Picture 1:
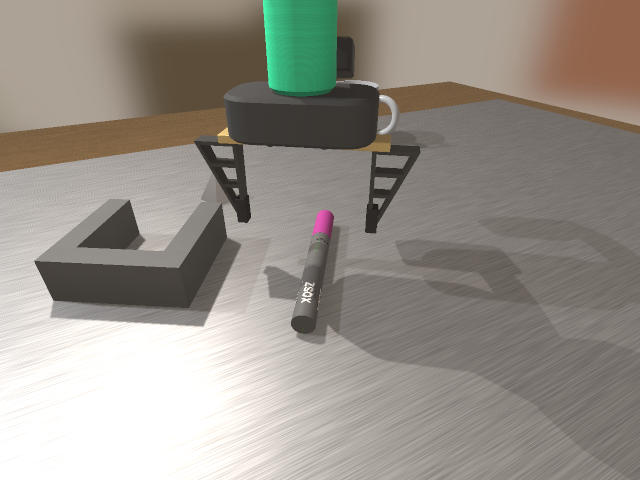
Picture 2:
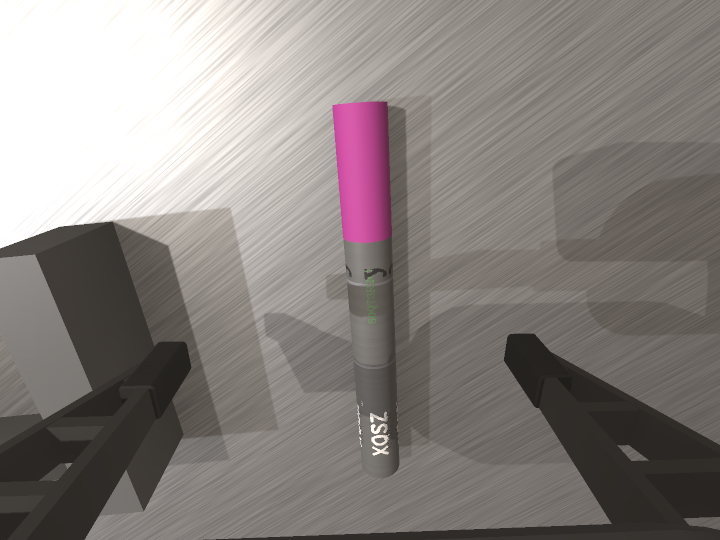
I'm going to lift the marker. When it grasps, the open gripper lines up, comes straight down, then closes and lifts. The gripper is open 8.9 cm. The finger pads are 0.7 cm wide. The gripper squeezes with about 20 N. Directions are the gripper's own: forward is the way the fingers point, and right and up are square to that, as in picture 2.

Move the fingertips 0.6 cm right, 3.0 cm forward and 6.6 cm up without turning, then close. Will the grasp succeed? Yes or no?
Yes

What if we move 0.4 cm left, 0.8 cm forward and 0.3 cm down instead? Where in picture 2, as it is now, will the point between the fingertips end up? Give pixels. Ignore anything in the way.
[336, 346]

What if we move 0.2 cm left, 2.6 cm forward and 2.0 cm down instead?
[344, 359]

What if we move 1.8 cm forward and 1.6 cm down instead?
[349, 363]

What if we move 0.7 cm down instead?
[349, 372]
